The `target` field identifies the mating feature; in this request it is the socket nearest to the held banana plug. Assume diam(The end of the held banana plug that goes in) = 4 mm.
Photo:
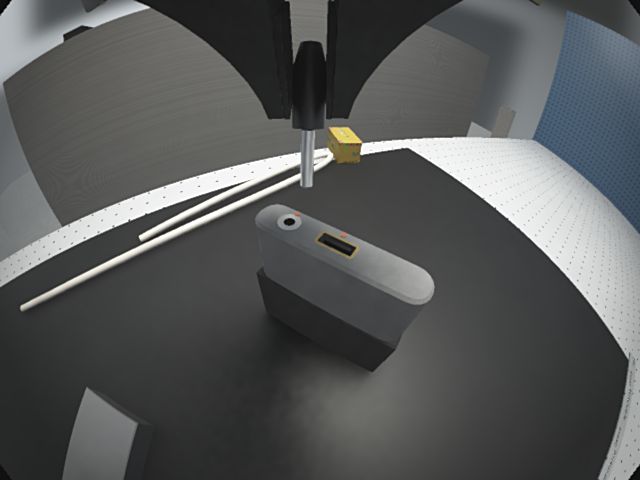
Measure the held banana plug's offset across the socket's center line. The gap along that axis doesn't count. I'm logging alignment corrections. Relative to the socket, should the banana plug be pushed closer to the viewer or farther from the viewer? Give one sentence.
It should be pushed farther from the viewer.
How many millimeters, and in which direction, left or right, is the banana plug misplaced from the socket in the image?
6 mm, right
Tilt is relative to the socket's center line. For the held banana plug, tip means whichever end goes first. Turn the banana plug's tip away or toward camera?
away
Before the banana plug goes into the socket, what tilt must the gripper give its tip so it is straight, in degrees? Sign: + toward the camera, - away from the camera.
-15°
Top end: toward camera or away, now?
away
